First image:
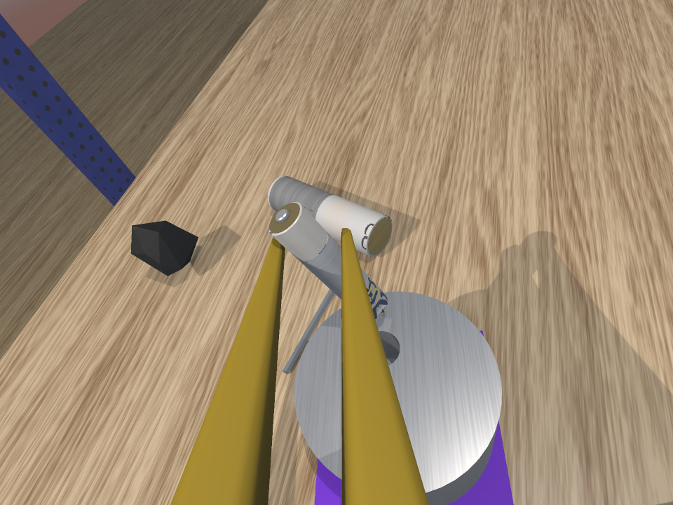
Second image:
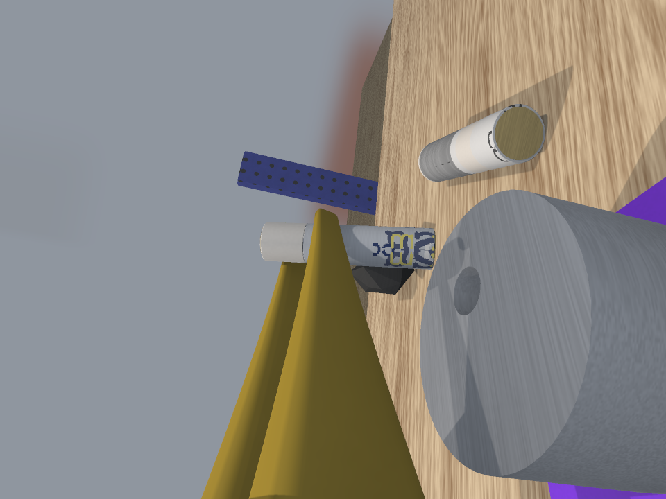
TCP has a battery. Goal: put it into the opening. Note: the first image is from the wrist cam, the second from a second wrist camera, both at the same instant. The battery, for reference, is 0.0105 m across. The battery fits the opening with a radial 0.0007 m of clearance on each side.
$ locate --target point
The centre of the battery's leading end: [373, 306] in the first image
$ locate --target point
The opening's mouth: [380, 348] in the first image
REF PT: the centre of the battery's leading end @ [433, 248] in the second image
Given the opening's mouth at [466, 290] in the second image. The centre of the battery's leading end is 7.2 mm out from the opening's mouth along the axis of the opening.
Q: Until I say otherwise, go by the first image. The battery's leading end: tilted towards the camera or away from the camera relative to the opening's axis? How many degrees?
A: 9° towards
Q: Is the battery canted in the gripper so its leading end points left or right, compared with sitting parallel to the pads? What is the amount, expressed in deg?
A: 35° right
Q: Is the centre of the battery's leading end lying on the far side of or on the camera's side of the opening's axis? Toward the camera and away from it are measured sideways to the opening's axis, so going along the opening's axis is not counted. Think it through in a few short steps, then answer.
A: The first image: leading end at [373, 306], opening at [380, 348]
The second image: leading end at [433, 248], opening at [466, 290]
Let g be the gap along the axis, d the offset away from the first image's camera, and s the offset to the right in the first image
s ≈ 2.3 mm
In the first image it looks 12.8 mm out along the axis: 0.44 g + 0.9 d - 0.02 s = 12.8
In the second image it looks 9.5 mm out along the axis: 0.87 g + 0.37 d - 0.32 s = 9.5
Solving: g = 7.2 mm, d = 10.8 mm
Final answer: far side
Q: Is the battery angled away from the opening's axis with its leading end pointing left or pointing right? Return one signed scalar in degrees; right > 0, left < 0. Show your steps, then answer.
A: Leading end at [373, 306]
30 mm back along its center line: [317, 250]
If it were straight, that would be at [353, 246]
The difference has a component of 35.7 px left
At about 3.86 px/mm, that's 35.7 / 3.86 = 9.2 mm
Its tail end leans asin(9.2 / 30) = 18° that way, so its leading end points right
Final answer: 18
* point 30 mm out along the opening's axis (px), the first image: [361, 298]
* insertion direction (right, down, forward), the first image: [0.25, 0.60, 0.76]
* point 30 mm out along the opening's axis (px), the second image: [345, 267]
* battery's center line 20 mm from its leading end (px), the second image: [354, 245]
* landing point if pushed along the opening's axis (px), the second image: [459, 254]
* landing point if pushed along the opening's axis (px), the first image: [377, 317]
